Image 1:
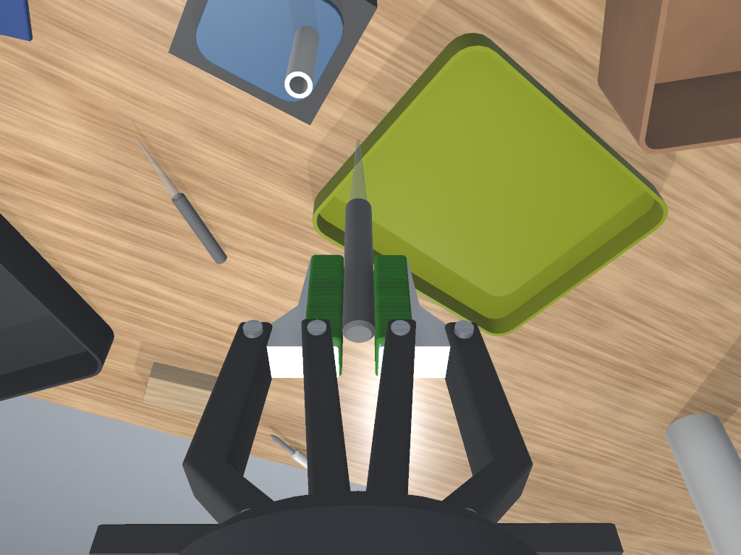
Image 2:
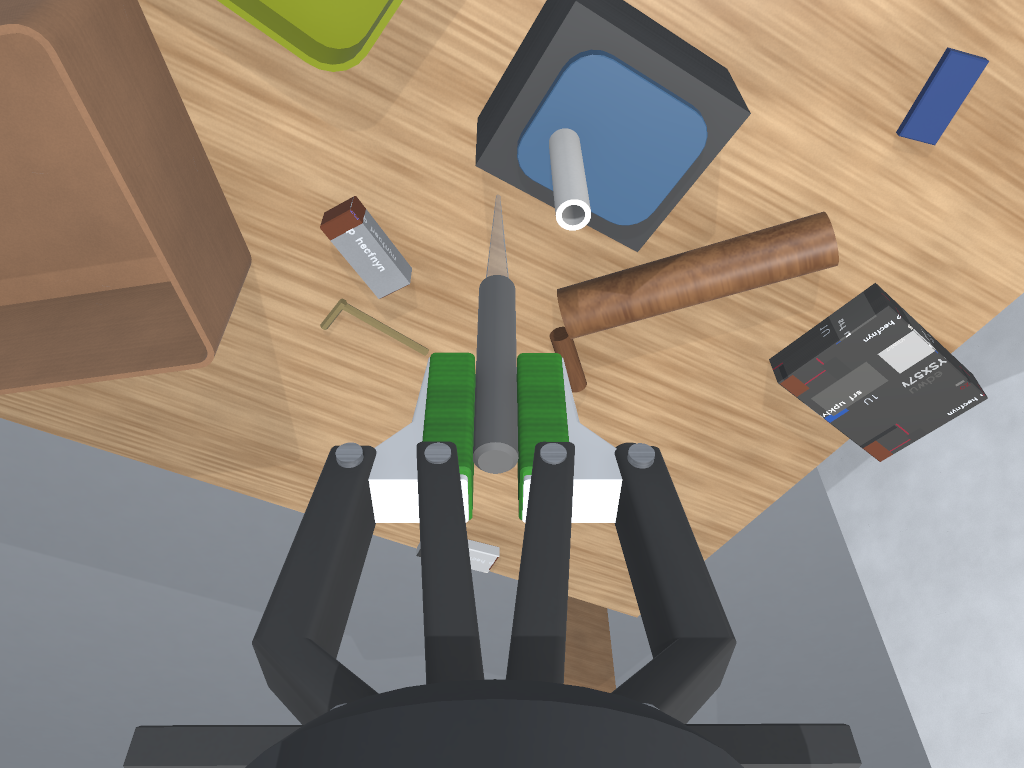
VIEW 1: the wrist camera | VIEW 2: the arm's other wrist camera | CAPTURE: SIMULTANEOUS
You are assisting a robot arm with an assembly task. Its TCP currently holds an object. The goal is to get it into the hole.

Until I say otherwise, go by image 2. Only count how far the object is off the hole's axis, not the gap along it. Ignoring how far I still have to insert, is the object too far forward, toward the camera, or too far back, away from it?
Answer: It's too far forward.

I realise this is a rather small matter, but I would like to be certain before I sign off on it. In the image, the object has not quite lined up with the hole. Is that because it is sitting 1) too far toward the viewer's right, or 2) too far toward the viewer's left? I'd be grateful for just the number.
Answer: 2

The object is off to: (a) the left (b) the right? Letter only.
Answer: a
